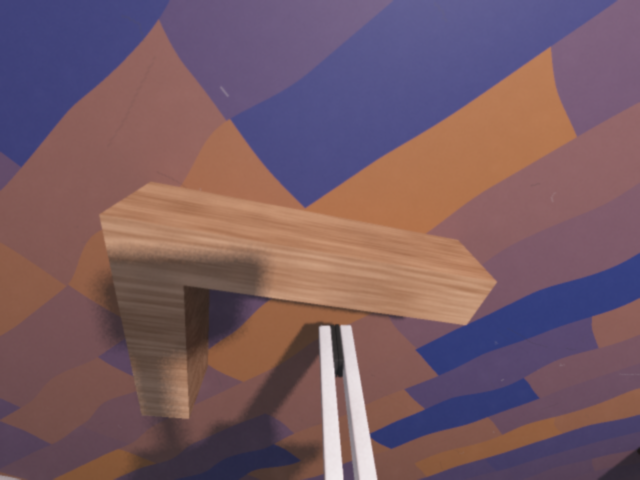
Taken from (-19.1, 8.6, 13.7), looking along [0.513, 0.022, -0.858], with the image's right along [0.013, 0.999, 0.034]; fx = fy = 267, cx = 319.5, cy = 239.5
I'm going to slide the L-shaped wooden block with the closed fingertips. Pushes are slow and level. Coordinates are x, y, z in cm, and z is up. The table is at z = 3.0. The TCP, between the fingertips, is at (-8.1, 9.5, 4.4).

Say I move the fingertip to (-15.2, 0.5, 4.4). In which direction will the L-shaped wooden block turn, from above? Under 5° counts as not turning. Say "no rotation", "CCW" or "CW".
no rotation
